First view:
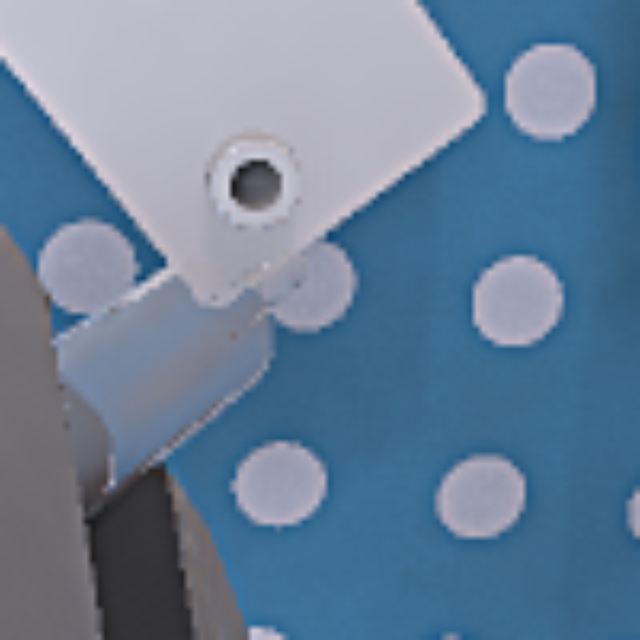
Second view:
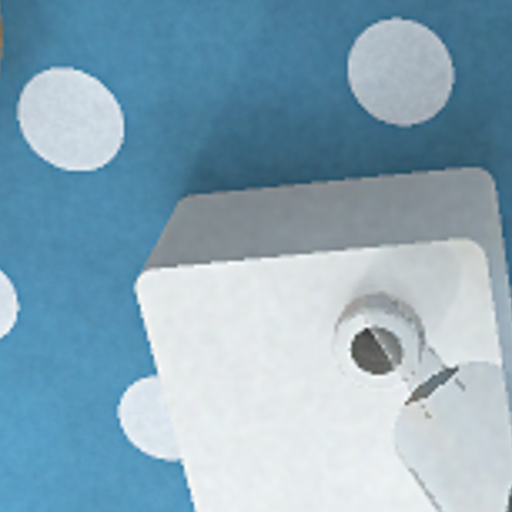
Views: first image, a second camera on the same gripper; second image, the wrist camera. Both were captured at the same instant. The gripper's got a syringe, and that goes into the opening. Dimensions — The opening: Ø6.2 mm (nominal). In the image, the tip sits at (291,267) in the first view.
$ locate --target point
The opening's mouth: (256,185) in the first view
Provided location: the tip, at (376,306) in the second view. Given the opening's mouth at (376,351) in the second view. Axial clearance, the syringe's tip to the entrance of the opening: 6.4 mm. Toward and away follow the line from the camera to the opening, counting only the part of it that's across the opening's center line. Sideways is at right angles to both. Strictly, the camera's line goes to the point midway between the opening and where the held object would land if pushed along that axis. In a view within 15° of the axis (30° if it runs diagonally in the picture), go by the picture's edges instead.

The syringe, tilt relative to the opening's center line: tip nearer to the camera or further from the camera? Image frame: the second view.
nearer

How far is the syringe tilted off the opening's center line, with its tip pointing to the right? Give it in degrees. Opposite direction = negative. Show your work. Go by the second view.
Tip at (376,306)
30 mm back along its center line: (497,474)
If it were straight, that would be at (346,432)
The difference has a component of 158.5 px to the right
At about 10.03 px/mm, that's 158.5 / 10.03 = 15.8 mm
Its rear end leans asin(15.8 / 30) = 32° that way, so its tip points to the left
So: -32

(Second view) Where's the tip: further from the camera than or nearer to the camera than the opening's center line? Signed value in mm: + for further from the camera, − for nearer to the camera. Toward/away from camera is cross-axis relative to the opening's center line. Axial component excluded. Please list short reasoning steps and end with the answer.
The second view: tip at (376,306), opening at (376,351)
The first view: tip at (291,267), opening at (256,185)
Let g be the gap along the axis, d the offset away from the second view's camera, and s the offset to the right in the second view
s ≈ -1.1 mm
In the second view it looks -4.8 mm out along the axis: 0.44 g + 0.9 d + 0.01 s = -4.8
In the first view it looks 10.0 mm out along the axis: 0.28 g - 0.94 d - 0.17 s = 10.0
Solving: g = 6.5 mm, d = -8.5 mm
So: -8.5
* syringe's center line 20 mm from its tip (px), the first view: (210,325)
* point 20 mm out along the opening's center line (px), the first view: (279,234)
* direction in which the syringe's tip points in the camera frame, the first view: [0.53, -0.37, 0.76]
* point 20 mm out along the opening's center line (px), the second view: (358,430)
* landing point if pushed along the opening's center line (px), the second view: (382,283)
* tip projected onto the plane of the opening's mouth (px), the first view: (283,251)
